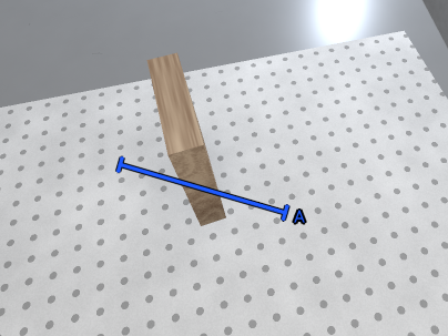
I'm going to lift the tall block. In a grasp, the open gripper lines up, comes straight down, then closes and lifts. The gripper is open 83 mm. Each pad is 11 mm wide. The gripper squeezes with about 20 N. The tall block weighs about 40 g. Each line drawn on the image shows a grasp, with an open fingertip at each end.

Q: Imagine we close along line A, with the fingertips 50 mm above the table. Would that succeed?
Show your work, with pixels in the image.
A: Open fingertips: (120, 164) and (285, 212)
Way in: clear.
The fingers overlap it by 27 mm from their tips.
They meet a corner or a slope.
That's too steep for friction to hold.
Answer: No
